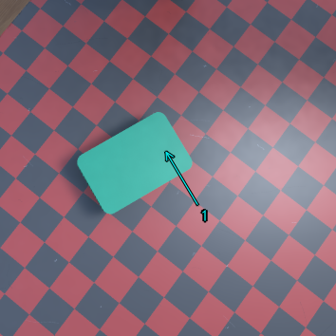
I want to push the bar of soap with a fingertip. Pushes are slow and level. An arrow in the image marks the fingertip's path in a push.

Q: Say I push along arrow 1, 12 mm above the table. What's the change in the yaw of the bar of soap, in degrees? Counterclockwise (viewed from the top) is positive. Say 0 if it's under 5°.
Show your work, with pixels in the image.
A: The push goes from [197, 204] to [166, 152].
In the image, it goes mostly up.
The center of mass is at [132, 162].
The push's line passes right of the center of mass.
Pushing up, right of the center of mass, turns it counterclockwise.
Answer: 35
